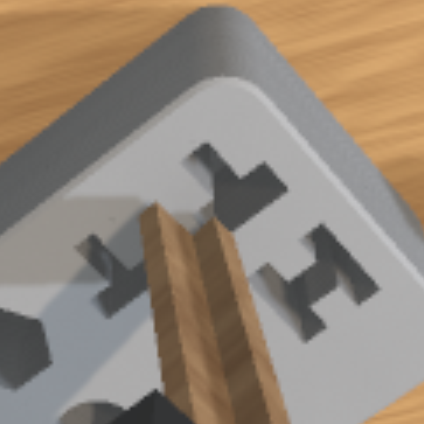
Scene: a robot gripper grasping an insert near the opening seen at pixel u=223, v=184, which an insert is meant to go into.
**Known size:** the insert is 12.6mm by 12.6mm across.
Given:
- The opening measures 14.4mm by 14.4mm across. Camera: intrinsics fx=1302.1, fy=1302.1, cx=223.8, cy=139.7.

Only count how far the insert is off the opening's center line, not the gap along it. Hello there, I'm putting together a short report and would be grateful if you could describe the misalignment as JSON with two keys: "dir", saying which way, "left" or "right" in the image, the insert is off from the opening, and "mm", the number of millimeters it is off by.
{"dir": "left", "mm": 7.6}
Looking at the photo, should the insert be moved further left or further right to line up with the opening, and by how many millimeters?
Further right, 7.6 mm
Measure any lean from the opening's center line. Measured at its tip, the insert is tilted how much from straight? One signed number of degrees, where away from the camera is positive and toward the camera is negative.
+2°
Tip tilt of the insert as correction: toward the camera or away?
As correction, the tip should be tilted 2° toward the camera.
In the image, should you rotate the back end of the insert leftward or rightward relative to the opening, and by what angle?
Leftward, 5°
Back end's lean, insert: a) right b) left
a
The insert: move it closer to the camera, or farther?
Closer
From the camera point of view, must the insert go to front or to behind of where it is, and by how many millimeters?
To front, 7.2 mm
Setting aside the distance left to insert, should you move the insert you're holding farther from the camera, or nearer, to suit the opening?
Nearer
